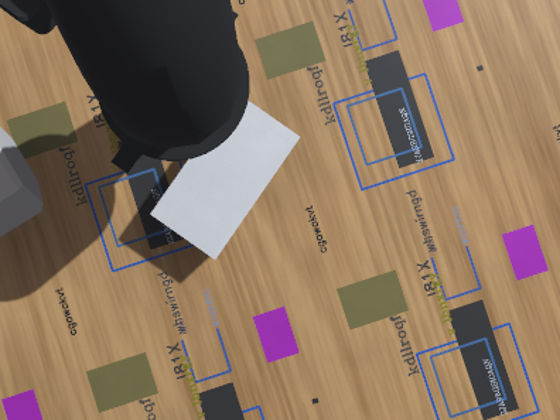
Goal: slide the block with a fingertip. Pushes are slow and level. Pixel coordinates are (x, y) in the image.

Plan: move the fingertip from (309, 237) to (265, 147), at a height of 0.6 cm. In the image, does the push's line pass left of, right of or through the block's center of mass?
Right of it

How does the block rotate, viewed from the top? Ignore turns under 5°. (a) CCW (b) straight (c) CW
a
